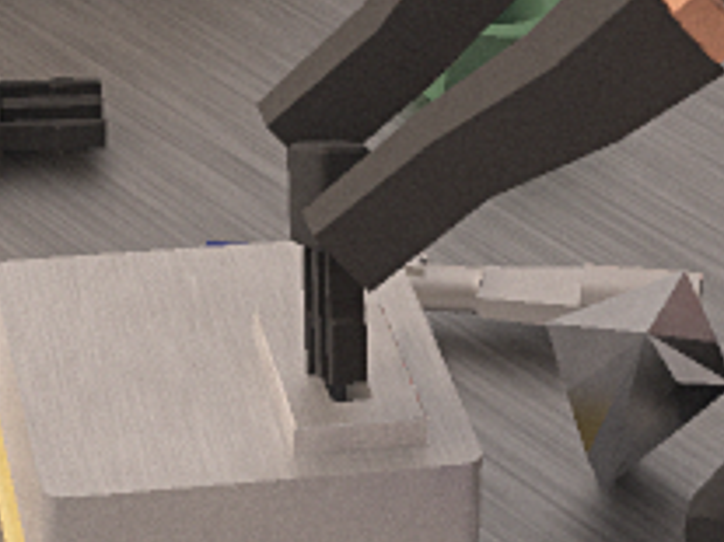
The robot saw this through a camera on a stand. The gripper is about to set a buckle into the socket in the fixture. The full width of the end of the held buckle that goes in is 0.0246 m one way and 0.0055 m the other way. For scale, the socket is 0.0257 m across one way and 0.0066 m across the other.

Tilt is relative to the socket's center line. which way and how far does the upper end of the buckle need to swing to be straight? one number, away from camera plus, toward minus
-23°
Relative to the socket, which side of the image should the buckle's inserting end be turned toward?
Left
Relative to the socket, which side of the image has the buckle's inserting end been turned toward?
Right
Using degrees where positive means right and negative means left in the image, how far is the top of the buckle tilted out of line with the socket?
-3°
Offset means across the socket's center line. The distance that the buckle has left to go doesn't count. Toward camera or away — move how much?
13.8 mm away from the camera.
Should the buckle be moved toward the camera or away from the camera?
away from the camera
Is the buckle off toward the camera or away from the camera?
toward the camera
